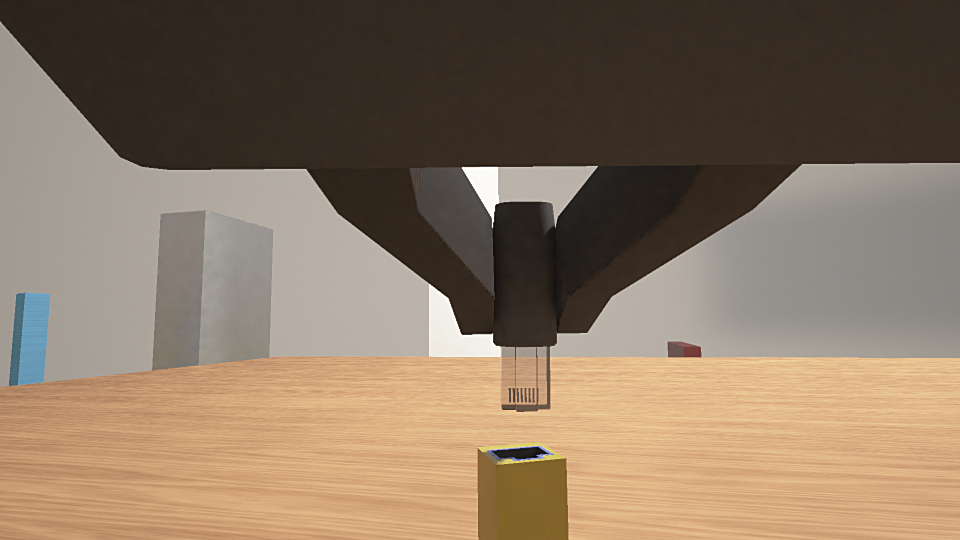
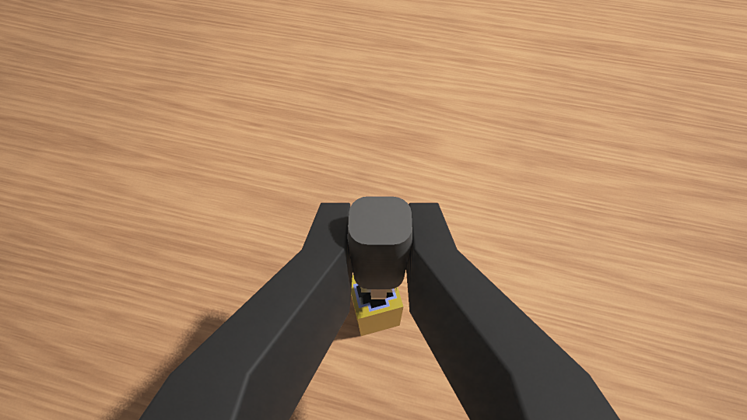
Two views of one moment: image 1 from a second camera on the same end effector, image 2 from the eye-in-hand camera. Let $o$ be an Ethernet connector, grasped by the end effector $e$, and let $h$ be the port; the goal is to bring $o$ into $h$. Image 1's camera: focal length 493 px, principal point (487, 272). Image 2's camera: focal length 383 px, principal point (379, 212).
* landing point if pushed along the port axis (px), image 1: (525, 453)

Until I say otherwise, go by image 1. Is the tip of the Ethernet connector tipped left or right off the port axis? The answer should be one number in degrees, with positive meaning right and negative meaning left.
-0.7
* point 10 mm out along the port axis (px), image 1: (518, 410)

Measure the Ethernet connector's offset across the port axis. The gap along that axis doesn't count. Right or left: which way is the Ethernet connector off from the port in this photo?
It's off to the right.
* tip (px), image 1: (524, 407)
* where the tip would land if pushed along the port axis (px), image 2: (378, 292)

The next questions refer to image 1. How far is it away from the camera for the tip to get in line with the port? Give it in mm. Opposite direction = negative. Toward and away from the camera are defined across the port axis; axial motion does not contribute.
0.5
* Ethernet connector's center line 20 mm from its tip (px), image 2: (379, 263)
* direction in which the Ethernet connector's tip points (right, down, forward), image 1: [0.00, 1.00, -0.07]
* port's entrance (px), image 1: (519, 452)
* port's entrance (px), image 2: (374, 291)

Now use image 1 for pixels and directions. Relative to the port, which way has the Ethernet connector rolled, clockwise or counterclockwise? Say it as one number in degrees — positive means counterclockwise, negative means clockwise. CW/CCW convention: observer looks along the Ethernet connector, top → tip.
-15.2
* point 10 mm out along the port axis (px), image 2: (374, 282)
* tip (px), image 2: (378, 283)
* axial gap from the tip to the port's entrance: 10.8 mm

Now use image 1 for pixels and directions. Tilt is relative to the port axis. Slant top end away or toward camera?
away

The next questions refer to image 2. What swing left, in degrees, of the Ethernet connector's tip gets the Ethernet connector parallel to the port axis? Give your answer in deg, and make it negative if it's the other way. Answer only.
-0.5

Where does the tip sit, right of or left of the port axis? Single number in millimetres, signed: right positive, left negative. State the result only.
1.4

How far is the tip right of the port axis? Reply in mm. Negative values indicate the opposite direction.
1.4
